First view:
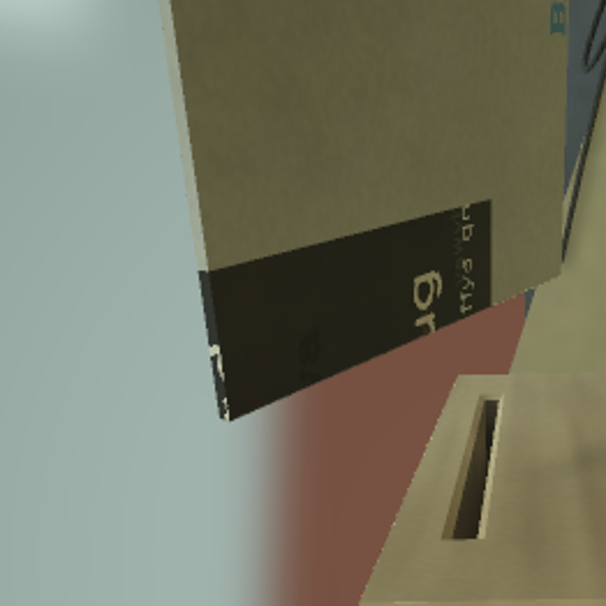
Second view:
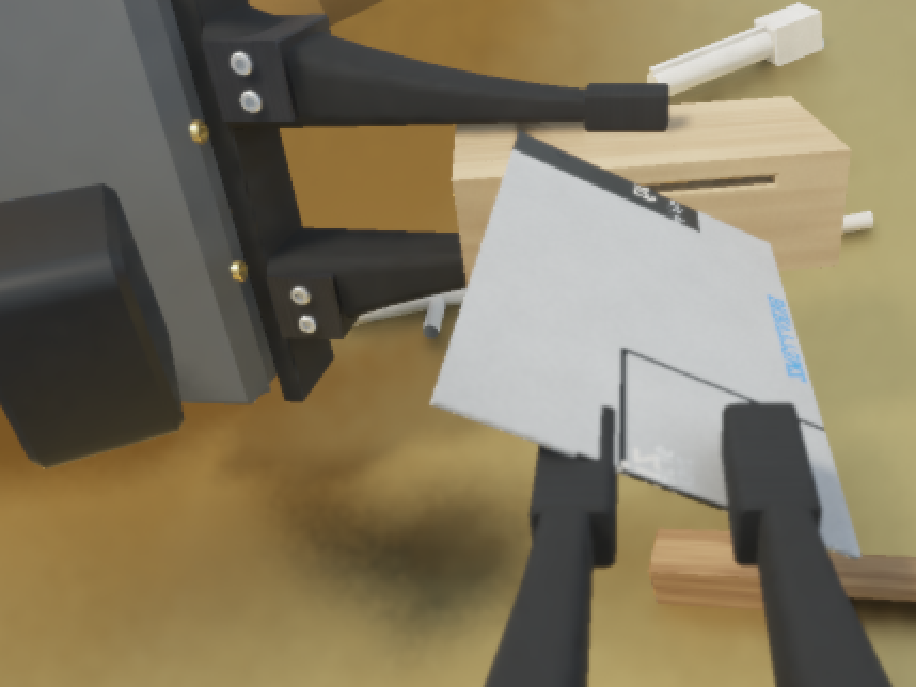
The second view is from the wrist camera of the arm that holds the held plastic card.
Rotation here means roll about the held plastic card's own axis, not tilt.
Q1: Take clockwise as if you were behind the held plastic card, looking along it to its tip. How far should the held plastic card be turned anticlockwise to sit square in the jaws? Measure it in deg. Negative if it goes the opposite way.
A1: 27
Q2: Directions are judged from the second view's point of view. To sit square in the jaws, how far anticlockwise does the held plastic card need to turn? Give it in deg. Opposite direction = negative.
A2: 27
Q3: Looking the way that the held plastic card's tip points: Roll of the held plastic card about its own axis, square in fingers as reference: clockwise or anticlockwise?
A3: clockwise
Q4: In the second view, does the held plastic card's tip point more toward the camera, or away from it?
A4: away
